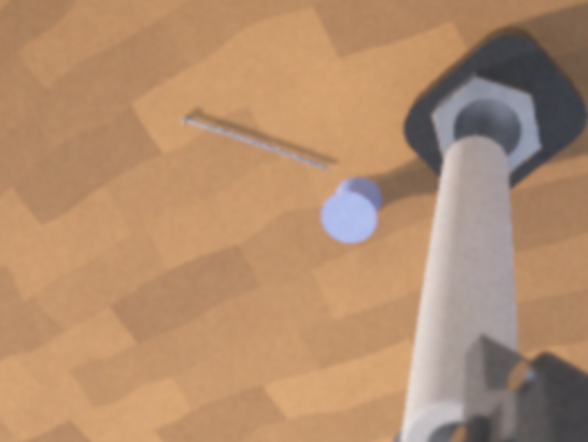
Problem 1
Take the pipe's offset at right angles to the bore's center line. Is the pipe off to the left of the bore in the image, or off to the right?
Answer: It's off to the left.
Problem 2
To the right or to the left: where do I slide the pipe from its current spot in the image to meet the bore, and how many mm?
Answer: To the right, 3 mm
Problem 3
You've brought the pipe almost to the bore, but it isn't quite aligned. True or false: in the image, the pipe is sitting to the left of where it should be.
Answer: True
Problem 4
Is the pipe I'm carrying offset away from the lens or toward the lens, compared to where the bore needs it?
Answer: It's offset away from the lens.
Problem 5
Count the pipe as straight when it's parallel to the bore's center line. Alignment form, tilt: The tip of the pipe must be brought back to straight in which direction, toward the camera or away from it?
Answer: The tip must be brought back 2° away from the camera.
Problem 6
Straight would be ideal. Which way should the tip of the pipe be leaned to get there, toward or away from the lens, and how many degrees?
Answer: Away from the lens, 2°
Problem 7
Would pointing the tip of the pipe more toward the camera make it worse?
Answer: Yes
